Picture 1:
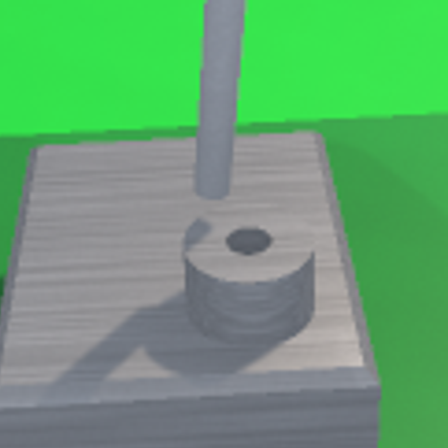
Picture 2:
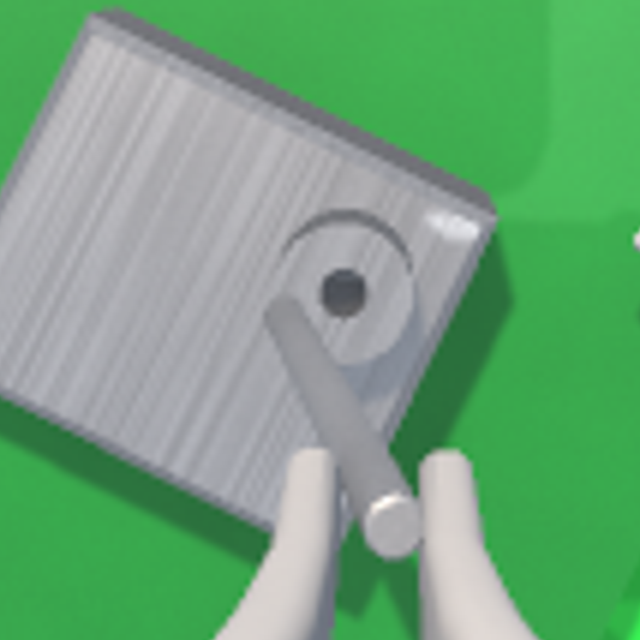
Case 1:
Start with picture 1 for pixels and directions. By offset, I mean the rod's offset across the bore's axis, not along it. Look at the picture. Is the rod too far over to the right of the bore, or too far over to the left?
left

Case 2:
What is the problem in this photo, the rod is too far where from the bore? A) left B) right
A

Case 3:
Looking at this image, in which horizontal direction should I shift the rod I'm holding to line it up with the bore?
To the right.

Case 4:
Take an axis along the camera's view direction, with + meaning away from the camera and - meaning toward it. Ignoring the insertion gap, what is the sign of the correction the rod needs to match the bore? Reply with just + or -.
-

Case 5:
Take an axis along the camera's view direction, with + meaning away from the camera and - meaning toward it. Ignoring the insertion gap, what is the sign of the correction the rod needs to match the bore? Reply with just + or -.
-

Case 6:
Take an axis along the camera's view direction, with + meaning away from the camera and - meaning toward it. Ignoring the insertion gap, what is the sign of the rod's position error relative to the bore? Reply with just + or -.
+

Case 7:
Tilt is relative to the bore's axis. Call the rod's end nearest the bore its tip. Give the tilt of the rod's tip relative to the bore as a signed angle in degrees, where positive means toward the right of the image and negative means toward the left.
-5.0°

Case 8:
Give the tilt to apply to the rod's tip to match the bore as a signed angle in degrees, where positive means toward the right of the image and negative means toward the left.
+5.0°

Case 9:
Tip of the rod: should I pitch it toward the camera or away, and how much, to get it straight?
Toward, 9.2°

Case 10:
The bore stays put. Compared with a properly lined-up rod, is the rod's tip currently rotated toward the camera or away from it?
The tip is rotated 9.2° away from the camera.
